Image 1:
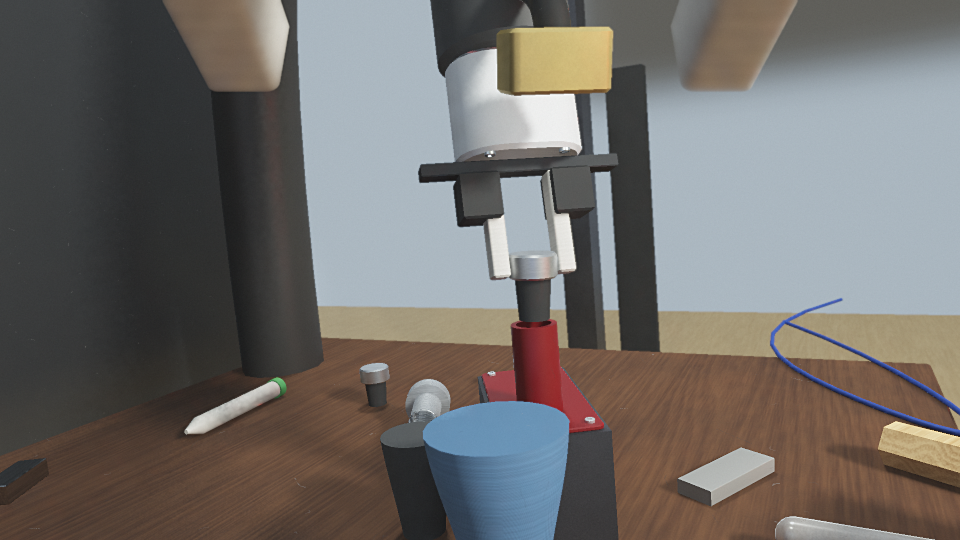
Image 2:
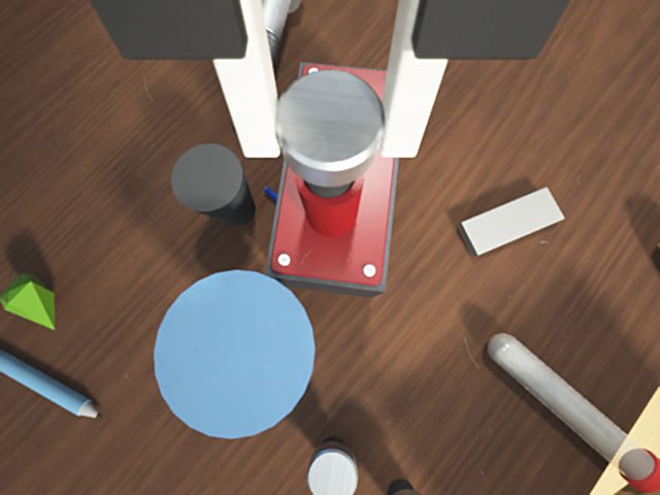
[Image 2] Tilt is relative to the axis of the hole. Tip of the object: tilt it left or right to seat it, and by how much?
Right by 2.2°
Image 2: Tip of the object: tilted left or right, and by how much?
Left by 2.2°
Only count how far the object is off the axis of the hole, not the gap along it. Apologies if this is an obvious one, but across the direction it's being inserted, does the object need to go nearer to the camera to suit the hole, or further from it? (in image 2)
further
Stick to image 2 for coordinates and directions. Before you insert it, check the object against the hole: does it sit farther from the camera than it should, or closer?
Closer
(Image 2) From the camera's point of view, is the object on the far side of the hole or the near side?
The near side
